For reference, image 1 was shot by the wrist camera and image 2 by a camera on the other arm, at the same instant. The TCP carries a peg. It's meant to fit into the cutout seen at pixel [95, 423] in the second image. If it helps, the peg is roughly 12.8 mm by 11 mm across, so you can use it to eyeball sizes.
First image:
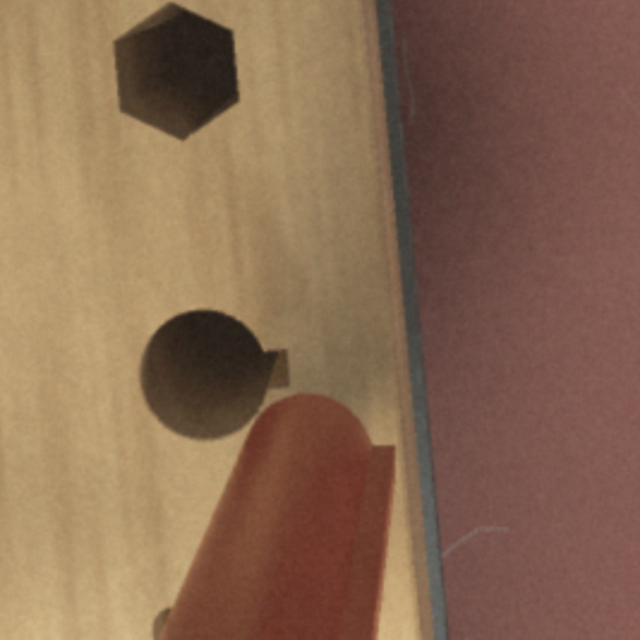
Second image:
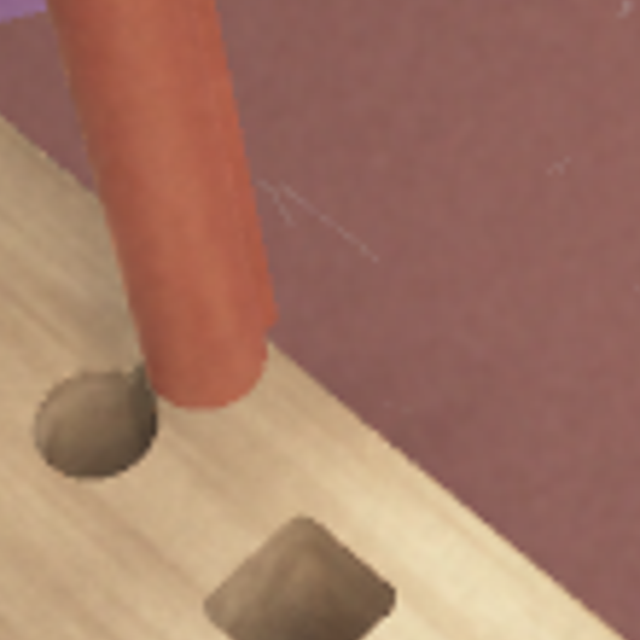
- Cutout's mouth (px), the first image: [203, 374]
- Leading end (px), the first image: [308, 459]
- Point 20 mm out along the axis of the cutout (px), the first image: [174, 436]
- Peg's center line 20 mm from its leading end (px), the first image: [286, 533]
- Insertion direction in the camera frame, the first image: [0.08, 0.01, 1.00]
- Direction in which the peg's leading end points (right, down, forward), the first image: [0.10, 0.02, 0.99]
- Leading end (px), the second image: [206, 357]
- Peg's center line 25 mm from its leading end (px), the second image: [171, 213]
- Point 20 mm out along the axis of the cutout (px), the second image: [68, 314]
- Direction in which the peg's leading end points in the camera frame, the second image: [-0.02, 0.58, 0.82]
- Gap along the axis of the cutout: 8 mm
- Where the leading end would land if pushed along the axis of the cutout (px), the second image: [213, 397]
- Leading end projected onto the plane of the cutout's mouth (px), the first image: [313, 435]
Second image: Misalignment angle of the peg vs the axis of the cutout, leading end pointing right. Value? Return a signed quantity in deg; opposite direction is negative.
2
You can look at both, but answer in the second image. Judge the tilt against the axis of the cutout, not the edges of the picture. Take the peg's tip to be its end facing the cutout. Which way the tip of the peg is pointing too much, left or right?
It points too much to the right.
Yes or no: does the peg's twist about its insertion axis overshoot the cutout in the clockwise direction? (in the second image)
Yes
